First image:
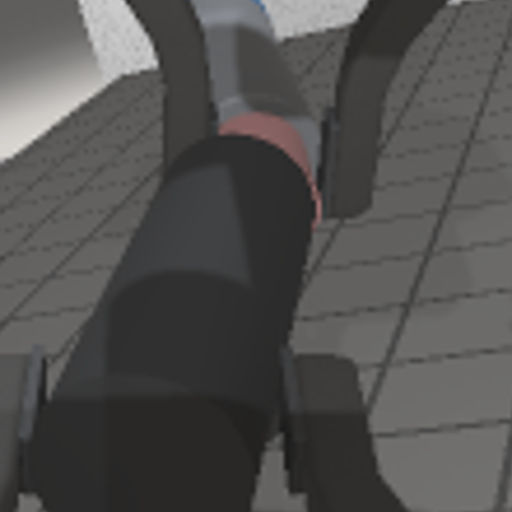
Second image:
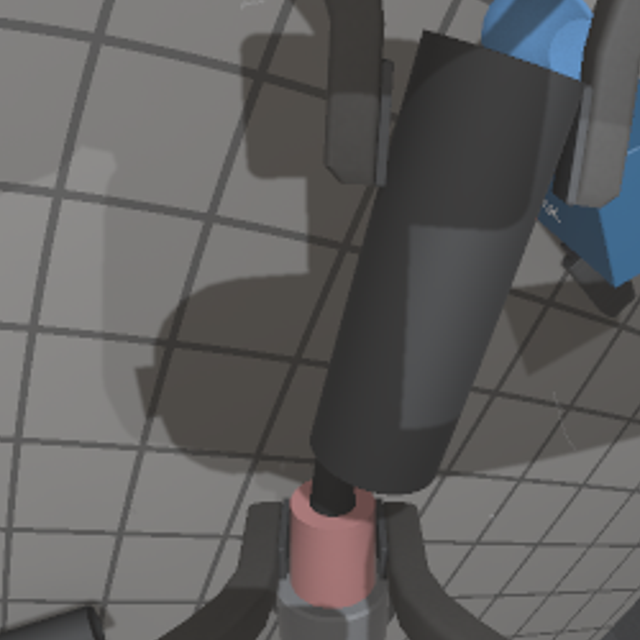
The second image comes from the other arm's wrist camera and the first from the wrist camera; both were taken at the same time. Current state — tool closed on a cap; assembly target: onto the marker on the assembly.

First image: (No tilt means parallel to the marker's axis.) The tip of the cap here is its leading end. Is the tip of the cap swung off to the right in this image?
Yes.

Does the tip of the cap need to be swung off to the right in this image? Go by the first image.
No.

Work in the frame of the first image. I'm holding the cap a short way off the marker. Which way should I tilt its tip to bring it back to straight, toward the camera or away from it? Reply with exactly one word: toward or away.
toward

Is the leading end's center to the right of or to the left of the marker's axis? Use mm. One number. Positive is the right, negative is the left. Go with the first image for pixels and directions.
-4

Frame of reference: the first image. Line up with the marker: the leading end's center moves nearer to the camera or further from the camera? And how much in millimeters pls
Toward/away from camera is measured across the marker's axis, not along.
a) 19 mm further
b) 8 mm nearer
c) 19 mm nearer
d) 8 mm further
d

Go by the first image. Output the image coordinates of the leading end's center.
x=237, y=207

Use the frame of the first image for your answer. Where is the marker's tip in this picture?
x=279, y=248

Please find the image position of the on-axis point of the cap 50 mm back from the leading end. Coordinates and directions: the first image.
x=151, y=443

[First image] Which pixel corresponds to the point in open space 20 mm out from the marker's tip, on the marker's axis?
x=302, y=329

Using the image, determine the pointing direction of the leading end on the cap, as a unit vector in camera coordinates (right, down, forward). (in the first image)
[0.17, -0.49, 0.85]

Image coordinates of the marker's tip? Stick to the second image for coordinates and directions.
x=332, y=443

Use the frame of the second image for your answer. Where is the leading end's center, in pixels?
x=373, y=453

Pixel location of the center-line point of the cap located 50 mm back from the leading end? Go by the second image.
x=493, y=92

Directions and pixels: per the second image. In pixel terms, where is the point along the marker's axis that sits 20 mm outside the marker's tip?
x=332, y=319

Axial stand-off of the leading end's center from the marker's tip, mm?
3 mm

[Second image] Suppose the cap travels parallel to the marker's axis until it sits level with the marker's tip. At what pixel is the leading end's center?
x=373, y=469

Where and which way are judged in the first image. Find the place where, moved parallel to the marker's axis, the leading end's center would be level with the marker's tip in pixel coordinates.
x=234, y=198

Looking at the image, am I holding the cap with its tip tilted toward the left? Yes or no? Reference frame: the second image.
Yes
